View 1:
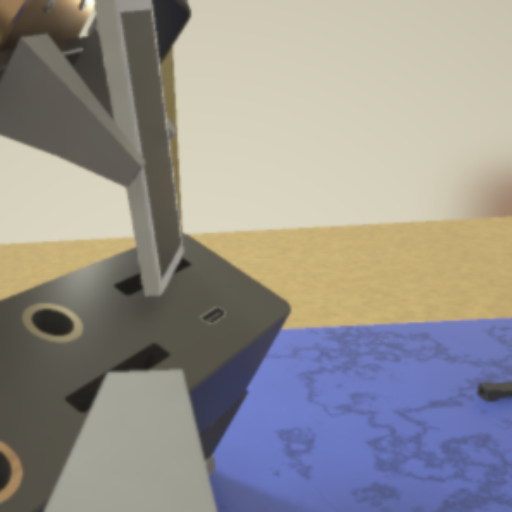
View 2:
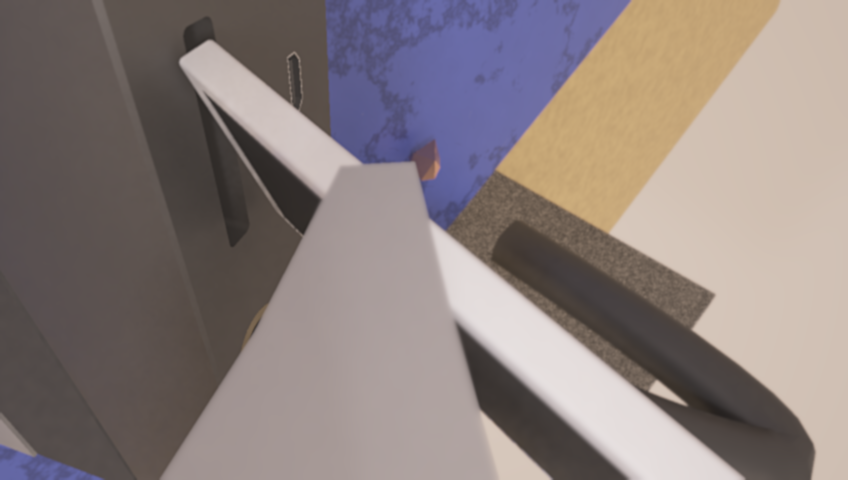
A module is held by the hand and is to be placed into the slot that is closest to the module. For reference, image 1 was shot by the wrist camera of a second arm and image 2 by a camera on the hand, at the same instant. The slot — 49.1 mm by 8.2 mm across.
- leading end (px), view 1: (165, 273)
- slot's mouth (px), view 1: (155, 274)
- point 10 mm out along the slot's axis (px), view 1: (162, 253)
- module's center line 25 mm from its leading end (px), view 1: (156, 212)
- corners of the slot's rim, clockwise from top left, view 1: (111, 285), (179, 254), (193, 264), (127, 296)
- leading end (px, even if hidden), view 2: (249, 141)
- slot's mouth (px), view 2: (222, 147)
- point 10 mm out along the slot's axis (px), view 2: (267, 158)
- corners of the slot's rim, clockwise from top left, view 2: (181, 29), (210, 13), (250, 228), (230, 250)
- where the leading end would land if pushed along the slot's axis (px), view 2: (234, 137)
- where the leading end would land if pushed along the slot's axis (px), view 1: (163, 280)

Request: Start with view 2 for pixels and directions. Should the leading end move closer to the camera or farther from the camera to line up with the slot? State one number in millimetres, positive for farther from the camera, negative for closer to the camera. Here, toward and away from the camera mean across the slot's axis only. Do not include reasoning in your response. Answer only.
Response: -4

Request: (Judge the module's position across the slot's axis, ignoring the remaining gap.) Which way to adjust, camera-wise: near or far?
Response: Near.

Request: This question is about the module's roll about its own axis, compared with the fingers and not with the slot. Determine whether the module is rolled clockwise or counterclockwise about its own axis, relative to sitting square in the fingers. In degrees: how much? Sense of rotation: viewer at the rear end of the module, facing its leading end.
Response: 0°

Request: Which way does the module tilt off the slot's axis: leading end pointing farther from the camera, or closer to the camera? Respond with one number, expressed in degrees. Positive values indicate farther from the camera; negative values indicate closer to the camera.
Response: 19

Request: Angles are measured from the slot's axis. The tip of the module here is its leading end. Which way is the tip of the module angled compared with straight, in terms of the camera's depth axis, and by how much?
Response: Away from the camera, 19°

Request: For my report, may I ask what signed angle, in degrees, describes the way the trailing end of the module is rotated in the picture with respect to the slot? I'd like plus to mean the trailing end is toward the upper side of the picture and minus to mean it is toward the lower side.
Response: -22°

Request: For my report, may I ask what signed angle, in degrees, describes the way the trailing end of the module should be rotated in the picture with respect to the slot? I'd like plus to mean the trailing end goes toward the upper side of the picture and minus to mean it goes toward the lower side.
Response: +22°

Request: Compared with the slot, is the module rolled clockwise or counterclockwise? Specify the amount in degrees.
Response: 23° counterclockwise
